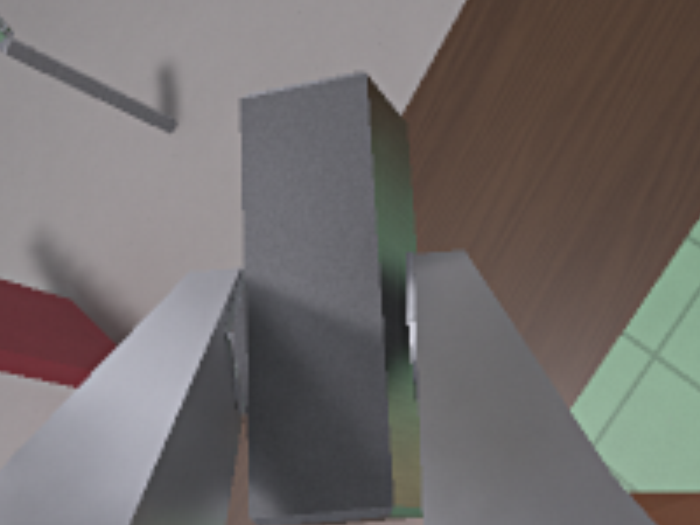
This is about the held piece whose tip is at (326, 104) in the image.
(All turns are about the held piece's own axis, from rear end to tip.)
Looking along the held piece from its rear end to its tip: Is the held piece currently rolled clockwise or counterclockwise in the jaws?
Counterclockwise
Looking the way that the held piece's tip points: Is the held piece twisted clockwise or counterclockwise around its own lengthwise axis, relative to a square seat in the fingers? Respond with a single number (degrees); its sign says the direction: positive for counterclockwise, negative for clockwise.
15
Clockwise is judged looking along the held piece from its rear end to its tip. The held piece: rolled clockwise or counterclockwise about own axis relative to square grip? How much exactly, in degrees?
15° counterclockwise
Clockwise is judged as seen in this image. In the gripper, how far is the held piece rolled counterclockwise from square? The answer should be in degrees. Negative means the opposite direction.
15
